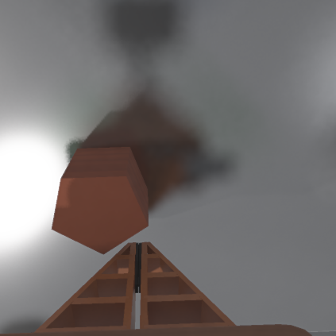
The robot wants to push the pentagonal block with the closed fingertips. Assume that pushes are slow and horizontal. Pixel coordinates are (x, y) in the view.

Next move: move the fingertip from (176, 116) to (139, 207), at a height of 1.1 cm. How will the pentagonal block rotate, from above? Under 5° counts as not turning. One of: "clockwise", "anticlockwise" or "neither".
clockwise
